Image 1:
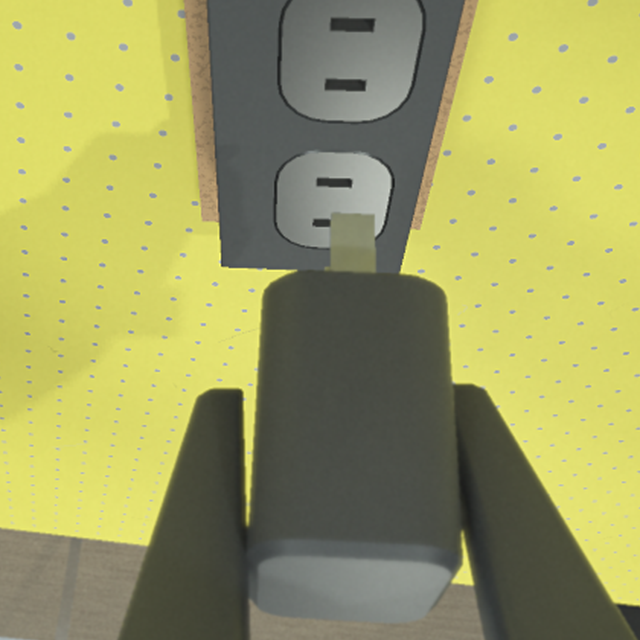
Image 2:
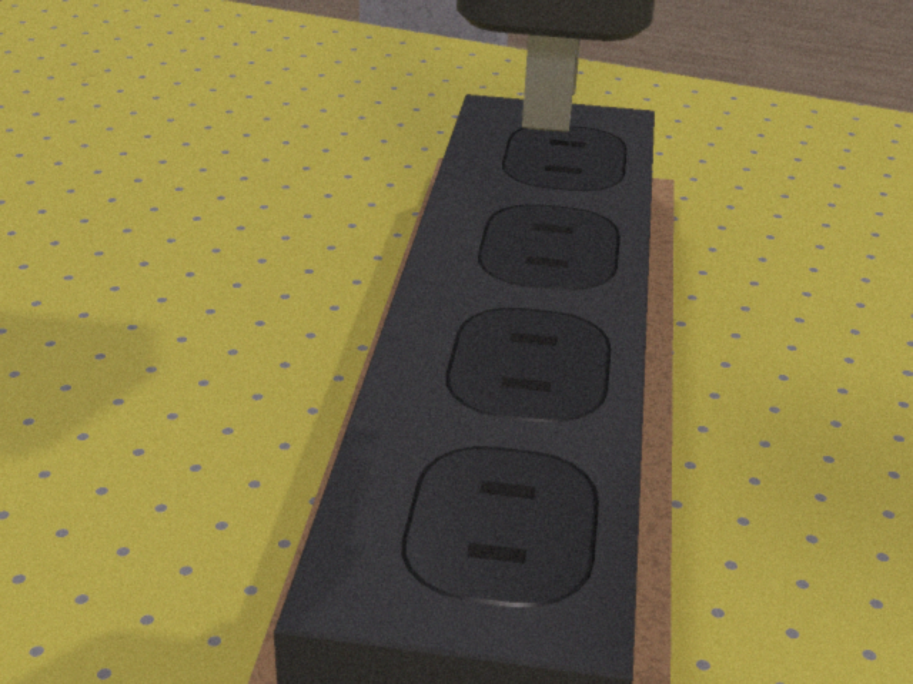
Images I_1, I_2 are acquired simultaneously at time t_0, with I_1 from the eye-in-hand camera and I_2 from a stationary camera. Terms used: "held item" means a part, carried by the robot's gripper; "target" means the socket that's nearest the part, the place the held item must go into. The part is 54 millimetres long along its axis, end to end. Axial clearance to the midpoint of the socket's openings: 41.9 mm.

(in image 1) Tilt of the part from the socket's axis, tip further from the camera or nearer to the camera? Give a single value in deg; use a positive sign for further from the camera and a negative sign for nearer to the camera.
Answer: 0
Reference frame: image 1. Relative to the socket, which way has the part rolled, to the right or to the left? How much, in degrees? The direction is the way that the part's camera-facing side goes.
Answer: 0°
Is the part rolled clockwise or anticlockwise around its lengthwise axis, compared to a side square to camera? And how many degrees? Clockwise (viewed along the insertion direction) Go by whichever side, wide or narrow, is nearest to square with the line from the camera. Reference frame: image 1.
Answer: Clockwise, 5°
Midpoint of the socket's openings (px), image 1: (348, 56)
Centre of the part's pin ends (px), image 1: (348, 242)
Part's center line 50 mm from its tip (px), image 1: (347, 558)
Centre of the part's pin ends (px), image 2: (549, 110)
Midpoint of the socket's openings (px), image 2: (529, 361)
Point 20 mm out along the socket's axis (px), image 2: (538, 249)
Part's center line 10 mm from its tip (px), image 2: (555, 41)
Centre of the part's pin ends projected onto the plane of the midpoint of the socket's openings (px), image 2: (530, 359)
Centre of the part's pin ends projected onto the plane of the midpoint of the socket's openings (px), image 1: (348, 53)
